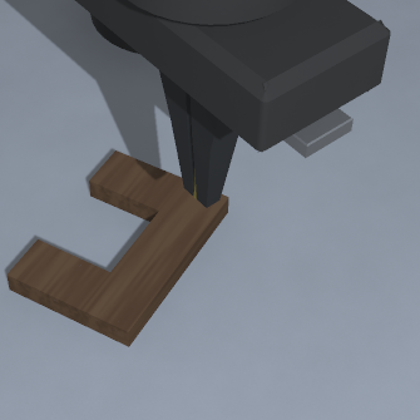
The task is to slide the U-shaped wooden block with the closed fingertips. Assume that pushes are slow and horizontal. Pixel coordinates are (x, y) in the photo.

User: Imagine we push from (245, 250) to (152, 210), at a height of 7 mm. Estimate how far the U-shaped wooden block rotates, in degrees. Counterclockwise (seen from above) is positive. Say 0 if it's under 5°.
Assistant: 29
